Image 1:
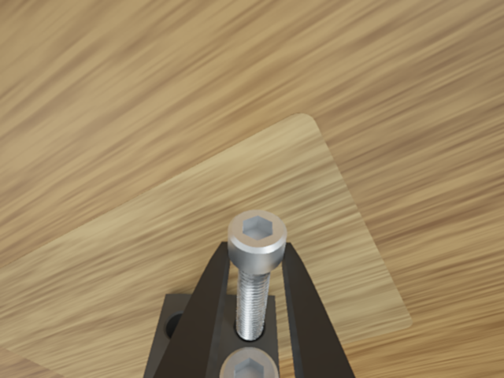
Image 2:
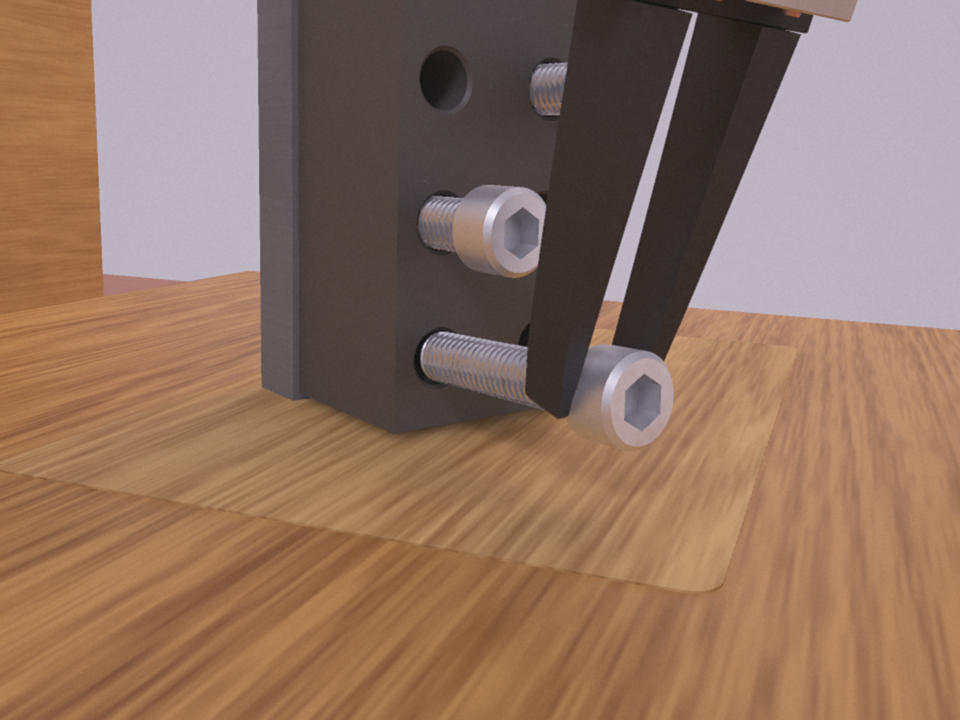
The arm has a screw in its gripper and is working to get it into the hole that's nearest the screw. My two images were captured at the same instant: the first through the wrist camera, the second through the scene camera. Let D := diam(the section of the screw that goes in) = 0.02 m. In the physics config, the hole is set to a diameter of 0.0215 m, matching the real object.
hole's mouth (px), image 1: (249, 326)

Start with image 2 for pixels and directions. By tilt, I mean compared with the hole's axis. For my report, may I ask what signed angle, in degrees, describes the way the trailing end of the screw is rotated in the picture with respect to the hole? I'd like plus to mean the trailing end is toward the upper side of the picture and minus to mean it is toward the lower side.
+2°

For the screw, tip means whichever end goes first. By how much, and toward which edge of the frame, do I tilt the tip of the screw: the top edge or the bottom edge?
2° toward the top edge
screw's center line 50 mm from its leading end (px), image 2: (522, 375)
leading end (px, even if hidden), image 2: (440, 356)
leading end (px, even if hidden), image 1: (249, 327)
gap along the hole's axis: 0.7 mm

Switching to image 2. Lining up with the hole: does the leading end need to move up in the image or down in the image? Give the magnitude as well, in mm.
down, 0.8 mm

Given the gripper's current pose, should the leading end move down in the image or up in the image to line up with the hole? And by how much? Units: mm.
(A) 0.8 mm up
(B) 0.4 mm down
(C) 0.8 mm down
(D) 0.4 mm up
C

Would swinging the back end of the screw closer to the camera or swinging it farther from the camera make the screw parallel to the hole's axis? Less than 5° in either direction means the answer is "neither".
neither
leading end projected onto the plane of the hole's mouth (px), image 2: (439, 356)
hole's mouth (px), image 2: (439, 358)
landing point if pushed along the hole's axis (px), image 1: (249, 327)
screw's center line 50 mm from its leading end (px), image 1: (252, 289)
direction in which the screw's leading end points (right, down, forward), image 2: [-0.61, -0.13, 0.79]
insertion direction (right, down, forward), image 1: [-0.02, 0.81, 0.59]
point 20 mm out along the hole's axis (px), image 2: (471, 367)
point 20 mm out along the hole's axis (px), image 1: (249, 311)
